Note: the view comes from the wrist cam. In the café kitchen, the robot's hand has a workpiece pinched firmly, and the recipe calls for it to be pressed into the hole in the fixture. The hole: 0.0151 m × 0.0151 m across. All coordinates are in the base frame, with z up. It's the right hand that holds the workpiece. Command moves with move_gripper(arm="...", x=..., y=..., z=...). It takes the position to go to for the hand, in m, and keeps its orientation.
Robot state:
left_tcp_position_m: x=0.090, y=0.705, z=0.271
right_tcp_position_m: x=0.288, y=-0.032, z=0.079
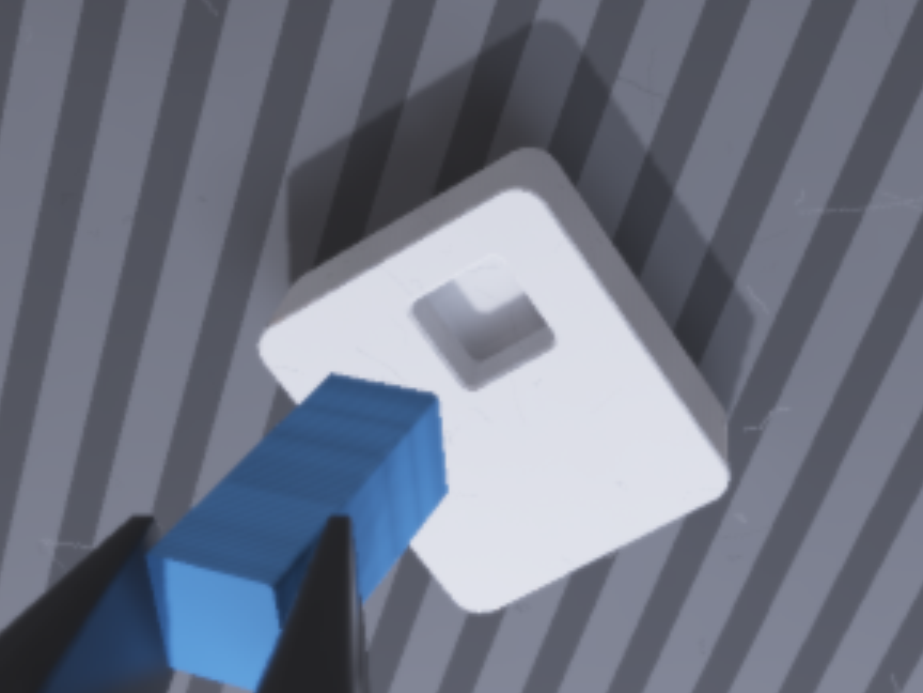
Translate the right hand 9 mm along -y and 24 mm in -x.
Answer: move_gripper(arm="right", x=0.264, y=-0.041, z=0.079)
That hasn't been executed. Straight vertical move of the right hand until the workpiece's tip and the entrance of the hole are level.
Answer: move_gripper(arm="right", x=0.288, y=-0.032, z=0.039)
